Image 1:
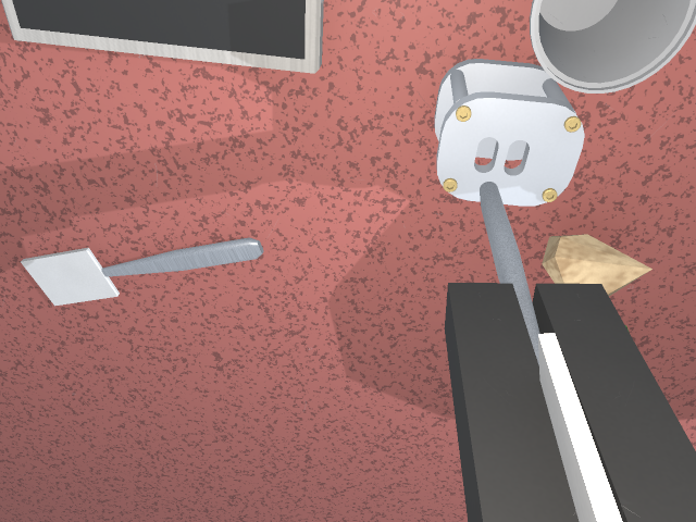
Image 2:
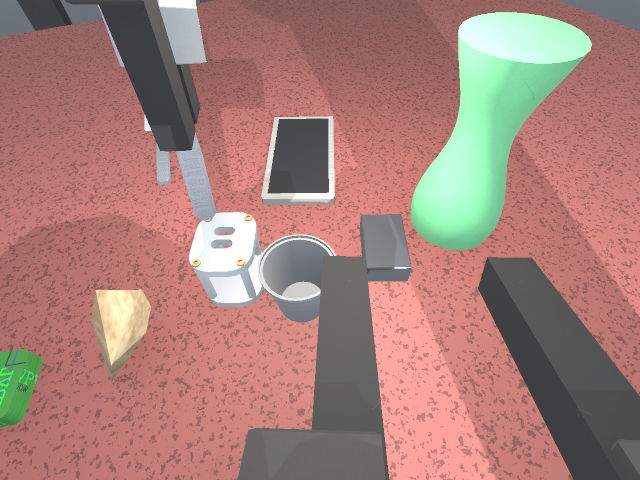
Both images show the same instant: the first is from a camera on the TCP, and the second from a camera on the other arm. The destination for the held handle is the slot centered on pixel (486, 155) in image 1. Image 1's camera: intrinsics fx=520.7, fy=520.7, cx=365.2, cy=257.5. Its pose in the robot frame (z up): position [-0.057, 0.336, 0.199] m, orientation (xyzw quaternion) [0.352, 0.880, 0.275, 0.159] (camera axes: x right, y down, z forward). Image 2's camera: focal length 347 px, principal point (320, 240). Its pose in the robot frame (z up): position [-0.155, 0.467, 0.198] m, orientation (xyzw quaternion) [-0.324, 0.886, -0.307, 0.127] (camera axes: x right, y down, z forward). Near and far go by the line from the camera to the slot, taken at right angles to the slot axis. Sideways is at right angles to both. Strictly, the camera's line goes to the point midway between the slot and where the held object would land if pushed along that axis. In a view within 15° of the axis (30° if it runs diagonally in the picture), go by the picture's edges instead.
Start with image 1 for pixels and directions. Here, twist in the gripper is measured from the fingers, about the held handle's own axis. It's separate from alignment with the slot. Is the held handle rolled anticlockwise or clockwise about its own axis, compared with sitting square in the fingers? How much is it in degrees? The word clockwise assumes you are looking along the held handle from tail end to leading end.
Anticlockwise, 10 deg
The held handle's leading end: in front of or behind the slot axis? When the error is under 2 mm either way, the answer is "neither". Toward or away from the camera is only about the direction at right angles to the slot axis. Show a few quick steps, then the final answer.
Image 1: leading end at (487, 193), slot at (486, 155)
Image 2: leading end at (206, 217), slot at (224, 231)
Let g be the gap along the axis, d the offset away from image 1's camera, and s the offset to the right in image 1
s ≈ -2.0 mm
In image 1 it looks 11.4 mm out along the axis: 0.45 g + 0.89 d + 0.01 s = 11.4
In image 2 it looks 10.2 mm out along the axis: 0.68 g + 0.03 d - 0.73 s = 10.2
Solving: g = 12.6 mm, d = 6.5 mm
Answer: Behind
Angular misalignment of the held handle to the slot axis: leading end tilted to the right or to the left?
Left
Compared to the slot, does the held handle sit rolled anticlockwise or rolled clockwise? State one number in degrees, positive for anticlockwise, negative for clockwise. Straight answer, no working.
16
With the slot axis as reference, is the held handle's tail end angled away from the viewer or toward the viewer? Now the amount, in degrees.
Toward, 5 deg
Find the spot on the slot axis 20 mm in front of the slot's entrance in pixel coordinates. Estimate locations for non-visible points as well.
(493, 185)
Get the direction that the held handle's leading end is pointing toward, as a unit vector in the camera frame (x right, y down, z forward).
[0.08, -0.52, 0.85]
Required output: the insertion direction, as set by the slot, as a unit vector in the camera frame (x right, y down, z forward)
[0.09, -0.60, 0.80]
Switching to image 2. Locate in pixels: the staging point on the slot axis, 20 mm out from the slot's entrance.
(215, 207)
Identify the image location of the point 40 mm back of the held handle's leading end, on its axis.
(191, 161)
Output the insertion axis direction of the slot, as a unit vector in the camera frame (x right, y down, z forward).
[0.03, 0.63, 0.78]
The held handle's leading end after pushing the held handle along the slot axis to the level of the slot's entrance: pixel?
(212, 232)
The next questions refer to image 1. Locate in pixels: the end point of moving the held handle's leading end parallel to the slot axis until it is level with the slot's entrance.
(483, 174)
